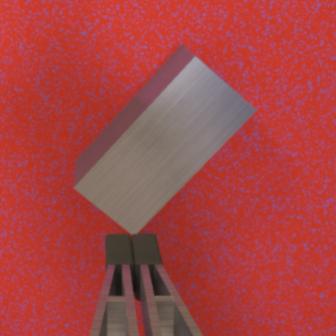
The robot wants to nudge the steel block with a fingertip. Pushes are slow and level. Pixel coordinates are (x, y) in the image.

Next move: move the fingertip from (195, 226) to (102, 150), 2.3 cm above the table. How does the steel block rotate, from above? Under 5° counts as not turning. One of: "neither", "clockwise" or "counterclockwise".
clockwise
